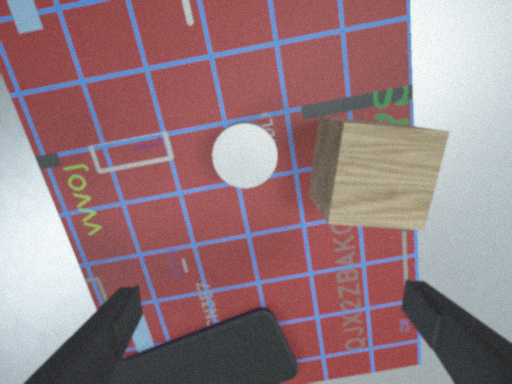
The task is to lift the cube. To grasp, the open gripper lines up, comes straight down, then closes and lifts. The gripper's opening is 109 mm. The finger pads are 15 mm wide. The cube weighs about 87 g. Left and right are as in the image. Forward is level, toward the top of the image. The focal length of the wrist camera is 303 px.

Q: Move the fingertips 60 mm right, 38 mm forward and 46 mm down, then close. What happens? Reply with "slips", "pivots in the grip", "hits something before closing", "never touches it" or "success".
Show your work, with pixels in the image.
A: Open fingertips: [277, 180] and [480, 178]
Their height above the table: 46 mm
Way in: clear.
The fingers overlap it by 6 mm from their tips.
Width at the pads: 53 mm
Once gripped, the pads press on it about 5° from head-on.
Weight: about 87 g
Center of mass: [366, 168], 2 mm horizontally from the middle of where it's gripped
The pads can hold that.
Answer: success
